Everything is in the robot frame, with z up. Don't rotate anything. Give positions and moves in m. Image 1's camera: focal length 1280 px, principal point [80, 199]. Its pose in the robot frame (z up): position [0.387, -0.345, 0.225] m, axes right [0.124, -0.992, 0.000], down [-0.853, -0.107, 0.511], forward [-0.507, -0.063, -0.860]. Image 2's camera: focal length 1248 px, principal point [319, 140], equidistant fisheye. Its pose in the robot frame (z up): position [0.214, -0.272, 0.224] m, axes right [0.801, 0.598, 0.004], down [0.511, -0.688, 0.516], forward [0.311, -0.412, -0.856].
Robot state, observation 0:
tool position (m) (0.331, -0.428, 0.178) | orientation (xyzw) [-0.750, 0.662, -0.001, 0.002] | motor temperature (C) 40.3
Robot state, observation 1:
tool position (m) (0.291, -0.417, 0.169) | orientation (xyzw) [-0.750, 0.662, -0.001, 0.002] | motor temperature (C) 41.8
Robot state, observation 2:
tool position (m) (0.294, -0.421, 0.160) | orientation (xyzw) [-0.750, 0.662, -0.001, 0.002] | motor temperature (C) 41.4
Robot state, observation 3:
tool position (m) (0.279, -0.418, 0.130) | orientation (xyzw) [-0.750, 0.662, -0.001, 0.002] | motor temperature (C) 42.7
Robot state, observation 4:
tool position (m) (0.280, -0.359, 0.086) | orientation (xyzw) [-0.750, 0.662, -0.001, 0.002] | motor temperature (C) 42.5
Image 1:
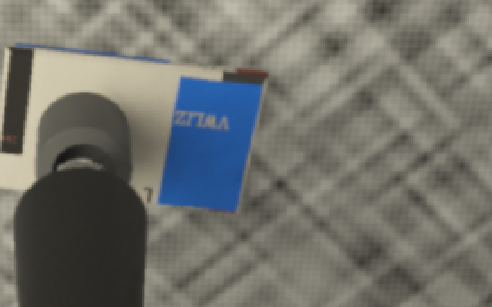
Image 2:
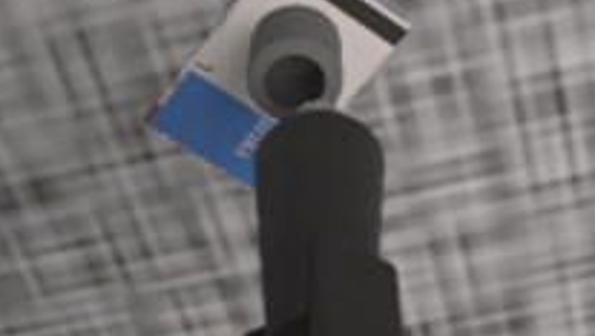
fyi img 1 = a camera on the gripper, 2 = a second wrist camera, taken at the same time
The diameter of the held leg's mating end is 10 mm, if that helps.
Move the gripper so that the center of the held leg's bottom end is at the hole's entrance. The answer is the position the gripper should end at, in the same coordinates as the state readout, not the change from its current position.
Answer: (0.275, -0.360, 0.074)

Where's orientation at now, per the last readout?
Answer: [-0.750, 0.662, -0.001, 0.002]

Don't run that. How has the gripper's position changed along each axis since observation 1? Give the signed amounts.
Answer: (-0.011, 0.058, -0.083)
